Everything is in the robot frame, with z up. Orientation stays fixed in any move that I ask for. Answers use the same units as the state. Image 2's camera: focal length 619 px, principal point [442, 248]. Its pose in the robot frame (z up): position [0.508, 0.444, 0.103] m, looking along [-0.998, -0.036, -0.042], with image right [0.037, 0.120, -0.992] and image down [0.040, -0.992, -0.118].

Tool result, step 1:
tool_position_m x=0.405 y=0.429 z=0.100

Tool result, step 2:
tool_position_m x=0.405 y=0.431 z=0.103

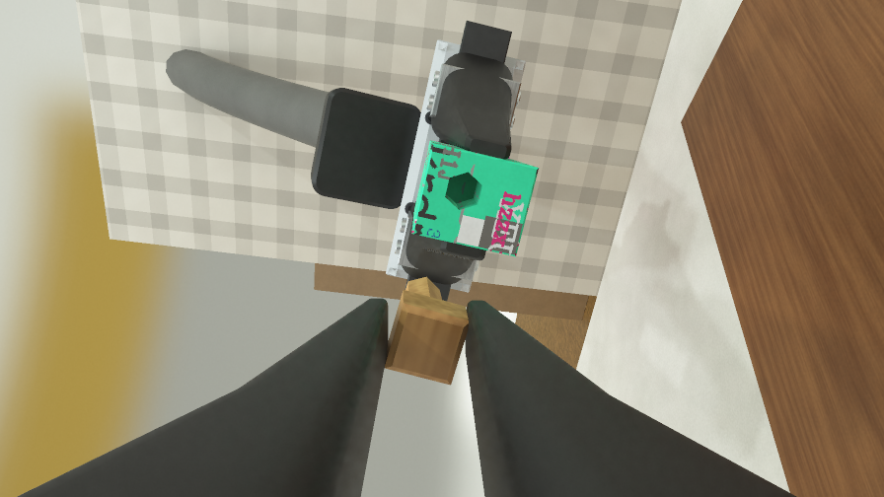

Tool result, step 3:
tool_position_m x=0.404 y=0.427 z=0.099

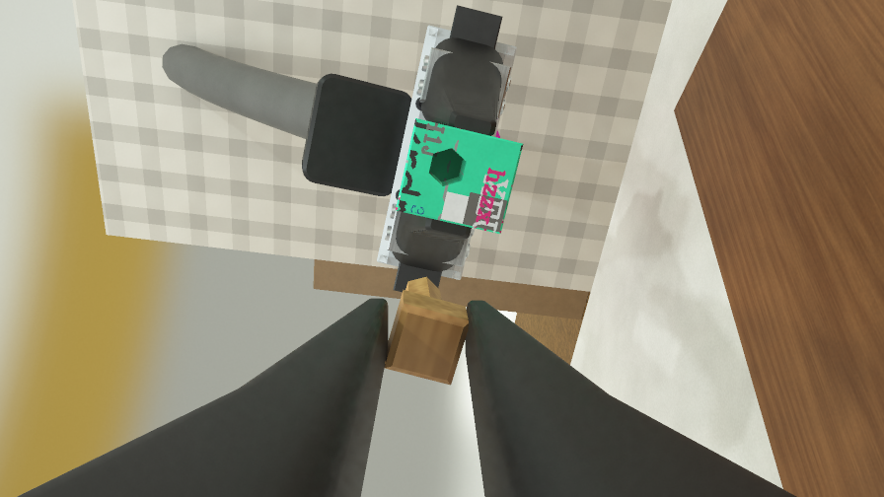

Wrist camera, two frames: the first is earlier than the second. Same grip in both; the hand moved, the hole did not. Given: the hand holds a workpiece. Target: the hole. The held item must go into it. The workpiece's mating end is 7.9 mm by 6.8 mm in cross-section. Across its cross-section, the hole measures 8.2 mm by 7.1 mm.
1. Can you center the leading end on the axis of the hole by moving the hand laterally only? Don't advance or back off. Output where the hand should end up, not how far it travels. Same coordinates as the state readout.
x=0.408 y=0.453 z=0.097
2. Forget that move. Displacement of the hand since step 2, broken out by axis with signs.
x=-0.001 y=-0.004 z=-0.004
